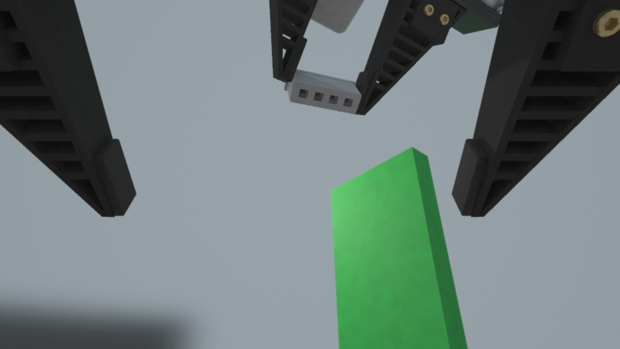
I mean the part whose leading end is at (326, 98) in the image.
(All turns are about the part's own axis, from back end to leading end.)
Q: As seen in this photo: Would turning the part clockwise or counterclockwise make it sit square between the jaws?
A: Clockwise

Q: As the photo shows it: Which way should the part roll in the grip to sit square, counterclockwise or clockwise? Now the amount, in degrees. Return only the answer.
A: Clockwise, 13°

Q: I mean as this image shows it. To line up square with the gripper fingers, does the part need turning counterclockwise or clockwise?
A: Clockwise
